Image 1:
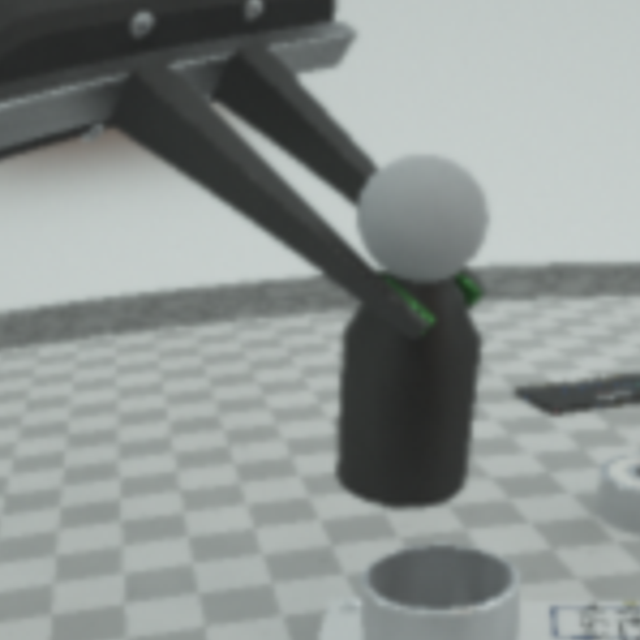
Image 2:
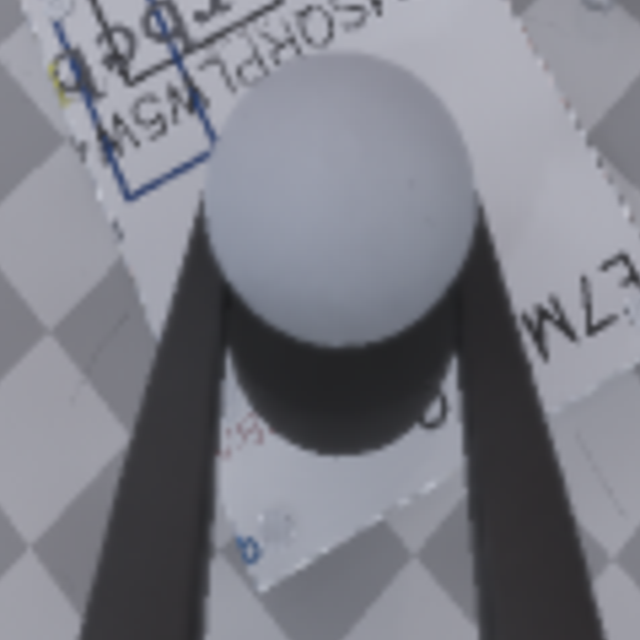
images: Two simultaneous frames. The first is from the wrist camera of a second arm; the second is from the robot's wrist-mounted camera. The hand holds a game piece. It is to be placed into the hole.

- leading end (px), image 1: (401, 476)
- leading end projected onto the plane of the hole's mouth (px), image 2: (354, 335)
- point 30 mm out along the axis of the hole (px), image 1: (439, 442)
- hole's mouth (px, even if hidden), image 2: (346, 264)
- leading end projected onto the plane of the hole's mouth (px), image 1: (403, 569)
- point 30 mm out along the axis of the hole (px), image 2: (325, 243)
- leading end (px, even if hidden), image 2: (340, 327)
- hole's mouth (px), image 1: (440, 575)
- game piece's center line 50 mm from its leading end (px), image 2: (340, 212)
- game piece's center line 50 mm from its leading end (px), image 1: (420, 248)

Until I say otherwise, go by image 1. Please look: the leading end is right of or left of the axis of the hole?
left

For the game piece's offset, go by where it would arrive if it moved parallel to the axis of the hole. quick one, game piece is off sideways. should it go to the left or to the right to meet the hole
to the right
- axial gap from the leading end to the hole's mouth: 21.4 mm

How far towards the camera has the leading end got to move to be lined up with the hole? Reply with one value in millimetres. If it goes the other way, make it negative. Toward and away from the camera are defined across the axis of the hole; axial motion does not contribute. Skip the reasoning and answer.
+3.5

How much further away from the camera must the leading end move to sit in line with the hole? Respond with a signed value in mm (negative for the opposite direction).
-3.5

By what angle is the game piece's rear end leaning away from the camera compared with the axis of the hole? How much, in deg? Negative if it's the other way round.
-9

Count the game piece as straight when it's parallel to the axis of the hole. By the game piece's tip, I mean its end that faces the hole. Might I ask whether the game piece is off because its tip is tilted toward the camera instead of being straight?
No

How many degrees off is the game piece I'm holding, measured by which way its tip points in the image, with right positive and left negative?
-5°

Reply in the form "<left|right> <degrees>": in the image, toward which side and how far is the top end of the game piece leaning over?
right 5
